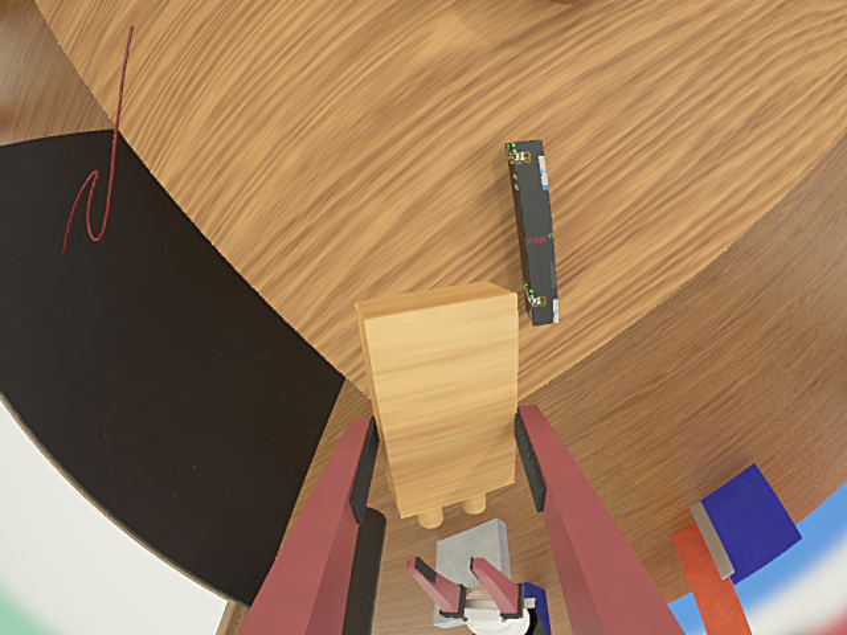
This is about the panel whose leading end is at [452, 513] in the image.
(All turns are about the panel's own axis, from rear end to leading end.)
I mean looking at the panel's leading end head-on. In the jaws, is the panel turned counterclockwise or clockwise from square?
clockwise
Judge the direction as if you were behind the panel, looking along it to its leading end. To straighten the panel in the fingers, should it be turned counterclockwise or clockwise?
clockwise
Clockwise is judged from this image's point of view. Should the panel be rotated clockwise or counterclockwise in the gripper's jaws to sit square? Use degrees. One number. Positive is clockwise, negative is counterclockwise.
18.8
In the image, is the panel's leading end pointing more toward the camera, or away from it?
away
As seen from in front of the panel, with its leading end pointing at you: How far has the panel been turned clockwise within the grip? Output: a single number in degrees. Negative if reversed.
18.8
